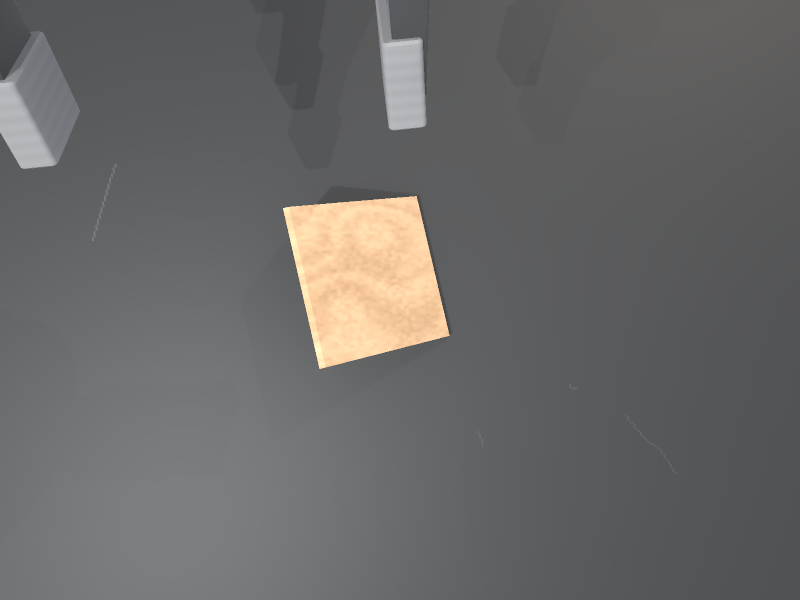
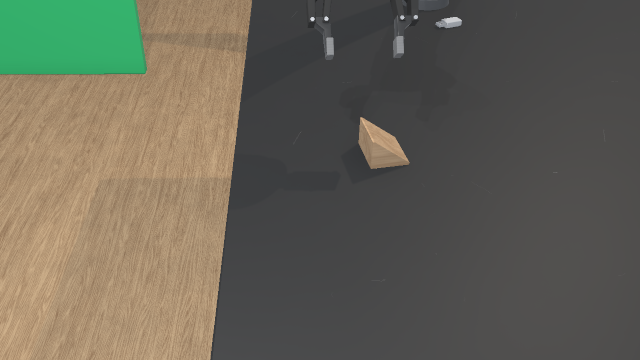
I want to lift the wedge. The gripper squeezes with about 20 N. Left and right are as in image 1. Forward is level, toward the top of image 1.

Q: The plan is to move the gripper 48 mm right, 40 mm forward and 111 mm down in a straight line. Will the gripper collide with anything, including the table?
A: Yes.
